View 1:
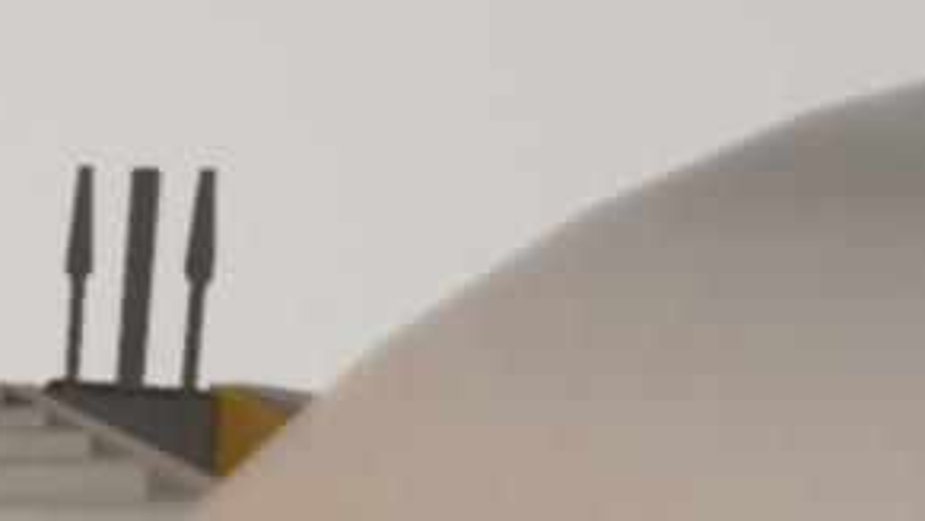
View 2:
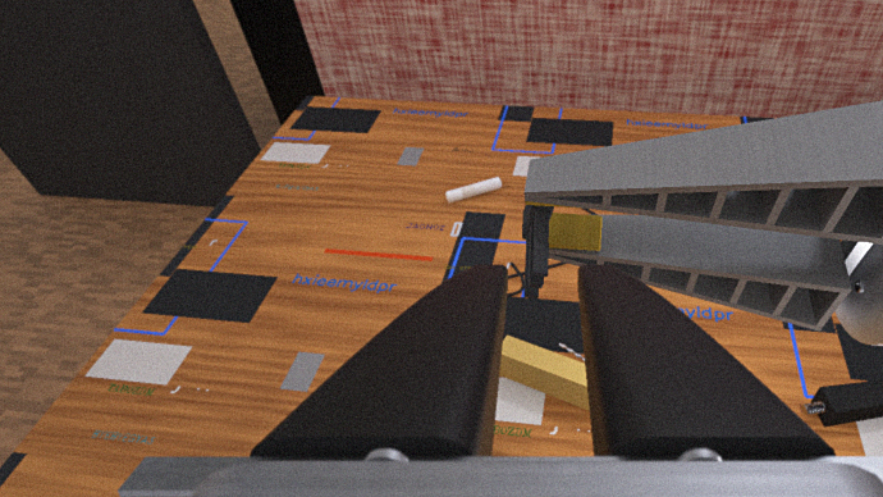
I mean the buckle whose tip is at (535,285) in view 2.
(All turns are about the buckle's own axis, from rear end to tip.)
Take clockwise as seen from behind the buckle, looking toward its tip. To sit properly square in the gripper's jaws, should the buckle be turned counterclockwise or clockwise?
clockwise
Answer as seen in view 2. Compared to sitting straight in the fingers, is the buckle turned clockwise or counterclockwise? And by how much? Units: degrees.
clockwise, 15 degrees
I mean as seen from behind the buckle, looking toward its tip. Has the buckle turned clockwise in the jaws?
no
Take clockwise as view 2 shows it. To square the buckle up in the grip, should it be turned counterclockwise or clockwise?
counterclockwise
